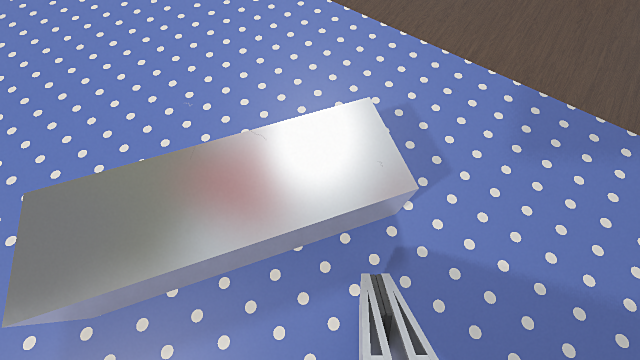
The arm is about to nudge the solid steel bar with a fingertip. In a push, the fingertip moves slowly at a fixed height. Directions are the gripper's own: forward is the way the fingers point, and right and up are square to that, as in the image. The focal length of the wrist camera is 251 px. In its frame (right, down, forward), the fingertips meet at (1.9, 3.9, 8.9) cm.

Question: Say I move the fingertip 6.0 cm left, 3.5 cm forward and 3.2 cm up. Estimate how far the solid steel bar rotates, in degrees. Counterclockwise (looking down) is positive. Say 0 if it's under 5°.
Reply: 25
